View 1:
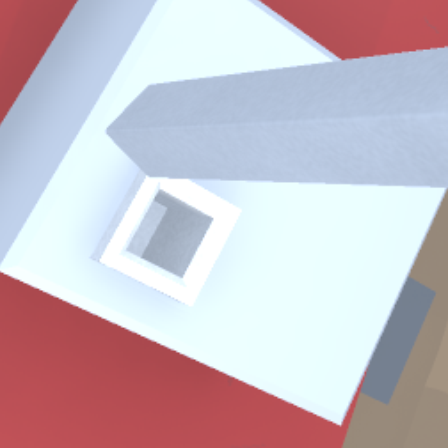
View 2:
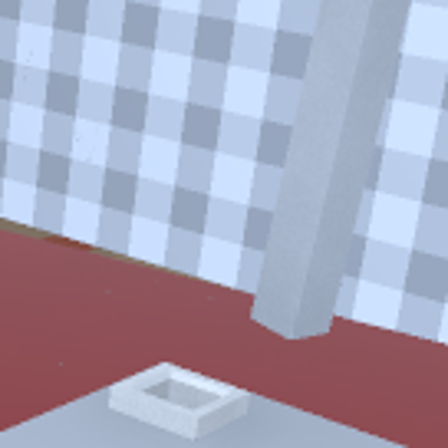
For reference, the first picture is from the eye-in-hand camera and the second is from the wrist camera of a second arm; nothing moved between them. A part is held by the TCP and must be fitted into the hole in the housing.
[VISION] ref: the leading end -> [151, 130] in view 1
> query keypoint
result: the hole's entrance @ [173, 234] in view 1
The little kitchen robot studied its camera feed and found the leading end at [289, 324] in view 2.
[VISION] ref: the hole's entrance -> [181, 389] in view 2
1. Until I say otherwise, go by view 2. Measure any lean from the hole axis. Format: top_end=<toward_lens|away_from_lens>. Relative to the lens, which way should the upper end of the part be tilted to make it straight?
top_end=away_from_lens
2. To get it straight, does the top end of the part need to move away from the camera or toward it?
Away
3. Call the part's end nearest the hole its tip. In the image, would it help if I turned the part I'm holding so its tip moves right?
Yes
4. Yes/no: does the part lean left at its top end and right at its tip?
no
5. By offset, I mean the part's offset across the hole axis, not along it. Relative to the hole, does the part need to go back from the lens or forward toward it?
Forward toward the lens, 9.3 mm.
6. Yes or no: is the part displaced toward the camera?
No
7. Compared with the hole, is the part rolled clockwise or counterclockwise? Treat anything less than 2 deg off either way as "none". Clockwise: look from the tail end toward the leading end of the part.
clockwise
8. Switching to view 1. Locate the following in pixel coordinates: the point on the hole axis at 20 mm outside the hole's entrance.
[230, 250]
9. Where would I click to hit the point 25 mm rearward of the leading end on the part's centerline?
[239, 126]
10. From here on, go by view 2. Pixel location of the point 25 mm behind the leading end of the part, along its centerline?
[321, 186]
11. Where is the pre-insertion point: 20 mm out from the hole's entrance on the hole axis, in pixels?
[197, 277]
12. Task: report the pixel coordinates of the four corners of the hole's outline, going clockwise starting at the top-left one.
[137, 387], [171, 372], [224, 391], [191, 407]
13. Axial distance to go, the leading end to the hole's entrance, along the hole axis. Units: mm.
11.3 mm
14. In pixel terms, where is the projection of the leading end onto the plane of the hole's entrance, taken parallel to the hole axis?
[278, 385]
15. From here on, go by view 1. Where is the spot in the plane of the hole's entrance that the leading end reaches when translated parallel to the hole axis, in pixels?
[122, 128]
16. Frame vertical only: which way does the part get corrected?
Toward the bottom
